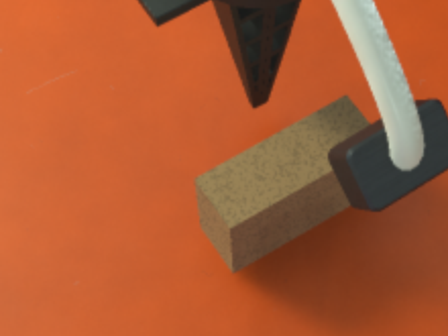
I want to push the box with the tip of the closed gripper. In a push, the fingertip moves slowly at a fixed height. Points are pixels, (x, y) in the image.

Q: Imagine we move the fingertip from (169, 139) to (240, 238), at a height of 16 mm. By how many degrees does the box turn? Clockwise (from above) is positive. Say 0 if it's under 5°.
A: -30

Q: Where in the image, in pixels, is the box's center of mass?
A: (288, 185)

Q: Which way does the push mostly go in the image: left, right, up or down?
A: down
